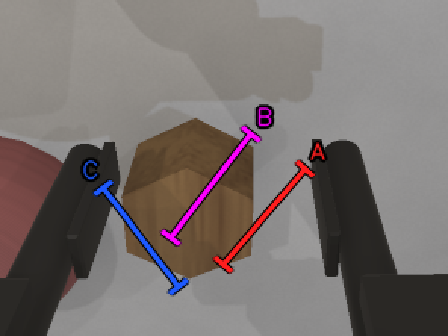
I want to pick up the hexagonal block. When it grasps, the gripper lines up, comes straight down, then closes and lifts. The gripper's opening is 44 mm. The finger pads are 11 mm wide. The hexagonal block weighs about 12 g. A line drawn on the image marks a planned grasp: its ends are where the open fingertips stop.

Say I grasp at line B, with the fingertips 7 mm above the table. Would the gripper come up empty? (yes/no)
no
